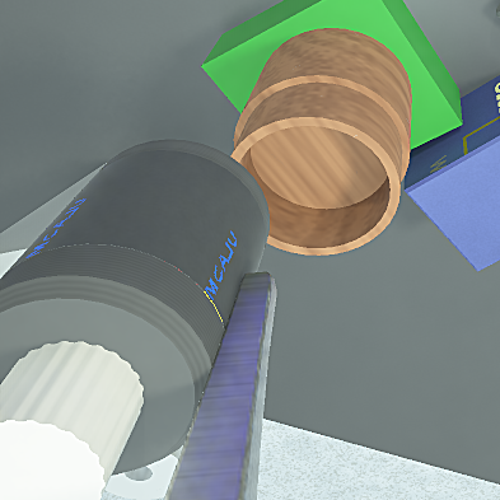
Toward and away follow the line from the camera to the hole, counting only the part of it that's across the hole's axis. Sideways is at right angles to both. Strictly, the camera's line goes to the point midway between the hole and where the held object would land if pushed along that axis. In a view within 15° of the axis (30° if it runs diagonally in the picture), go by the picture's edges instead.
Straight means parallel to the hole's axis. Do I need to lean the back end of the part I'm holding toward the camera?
No.
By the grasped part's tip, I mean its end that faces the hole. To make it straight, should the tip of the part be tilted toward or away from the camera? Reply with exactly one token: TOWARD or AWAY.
TOWARD
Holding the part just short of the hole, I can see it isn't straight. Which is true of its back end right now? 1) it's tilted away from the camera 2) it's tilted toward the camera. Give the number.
2
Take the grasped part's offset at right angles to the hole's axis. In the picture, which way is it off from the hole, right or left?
left
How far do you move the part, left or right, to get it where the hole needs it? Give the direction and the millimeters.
24.5 mm right
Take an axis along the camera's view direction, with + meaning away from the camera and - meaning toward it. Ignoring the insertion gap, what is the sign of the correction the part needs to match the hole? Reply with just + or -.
+
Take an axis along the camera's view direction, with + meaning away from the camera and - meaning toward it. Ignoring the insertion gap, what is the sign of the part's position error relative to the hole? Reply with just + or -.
-
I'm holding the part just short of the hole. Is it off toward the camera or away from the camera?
It's off toward the camera.
